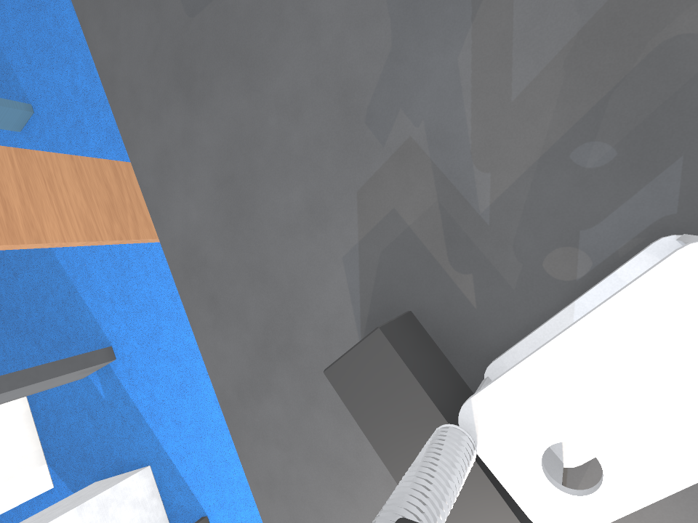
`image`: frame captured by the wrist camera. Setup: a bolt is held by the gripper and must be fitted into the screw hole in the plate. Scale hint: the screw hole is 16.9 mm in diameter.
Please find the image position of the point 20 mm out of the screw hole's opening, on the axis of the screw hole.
(569, 508)

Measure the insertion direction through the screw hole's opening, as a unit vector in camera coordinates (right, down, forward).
[0.49, -0.09, 0.87]

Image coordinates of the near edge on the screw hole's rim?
(579, 445)

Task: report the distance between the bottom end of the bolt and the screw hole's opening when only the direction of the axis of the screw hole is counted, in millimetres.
0.8 mm

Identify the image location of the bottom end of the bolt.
(455, 444)

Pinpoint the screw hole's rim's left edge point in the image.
(542, 455)

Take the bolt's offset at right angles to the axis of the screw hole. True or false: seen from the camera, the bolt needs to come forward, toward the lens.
True

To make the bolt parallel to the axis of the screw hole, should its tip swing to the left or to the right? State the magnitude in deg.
Left, 1°

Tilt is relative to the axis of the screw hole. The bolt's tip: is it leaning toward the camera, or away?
toward

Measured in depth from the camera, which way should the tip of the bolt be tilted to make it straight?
Away from the camera

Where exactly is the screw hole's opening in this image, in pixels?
(571, 469)

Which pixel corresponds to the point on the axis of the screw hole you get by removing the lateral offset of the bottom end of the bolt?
(571, 470)

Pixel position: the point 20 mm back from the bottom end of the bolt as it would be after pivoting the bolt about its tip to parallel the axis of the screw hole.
(437, 474)

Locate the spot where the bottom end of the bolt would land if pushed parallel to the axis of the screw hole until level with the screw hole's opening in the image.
(455, 443)
